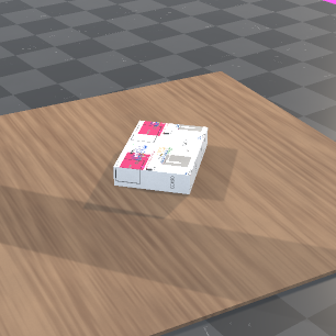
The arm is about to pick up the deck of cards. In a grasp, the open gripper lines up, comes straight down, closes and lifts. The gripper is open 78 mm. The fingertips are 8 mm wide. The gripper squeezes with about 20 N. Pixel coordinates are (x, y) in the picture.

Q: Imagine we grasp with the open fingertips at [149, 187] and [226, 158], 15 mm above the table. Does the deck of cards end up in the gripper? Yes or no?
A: No
